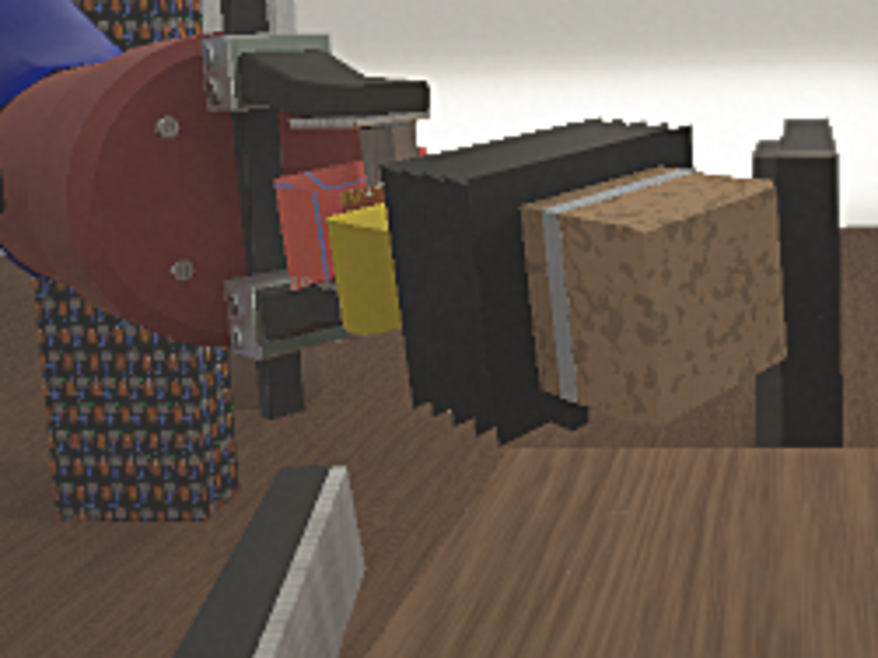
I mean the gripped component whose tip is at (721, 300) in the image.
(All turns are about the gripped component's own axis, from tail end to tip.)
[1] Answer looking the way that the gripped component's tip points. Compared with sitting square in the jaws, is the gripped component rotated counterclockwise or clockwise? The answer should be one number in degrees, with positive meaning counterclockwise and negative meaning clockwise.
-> -5
